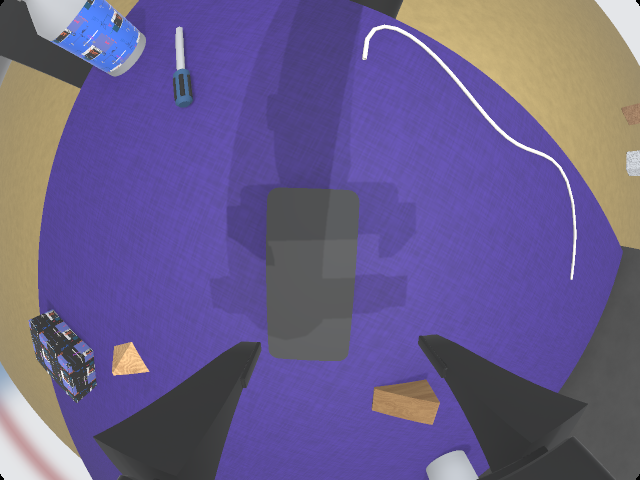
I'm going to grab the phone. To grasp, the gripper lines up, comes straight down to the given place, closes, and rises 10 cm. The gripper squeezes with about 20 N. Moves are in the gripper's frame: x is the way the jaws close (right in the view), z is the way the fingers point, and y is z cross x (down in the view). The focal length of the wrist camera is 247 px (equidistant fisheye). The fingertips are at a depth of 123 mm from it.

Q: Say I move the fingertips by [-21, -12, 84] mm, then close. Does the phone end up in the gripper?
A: No.

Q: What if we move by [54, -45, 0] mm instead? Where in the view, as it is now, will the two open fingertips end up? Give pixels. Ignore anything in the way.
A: [363, 265] and [503, 257]

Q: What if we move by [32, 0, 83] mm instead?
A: [320, 295] and [417, 290]

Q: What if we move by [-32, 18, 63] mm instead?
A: [242, 323] and [349, 323]

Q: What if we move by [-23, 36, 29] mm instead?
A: [244, 364] and [365, 365]
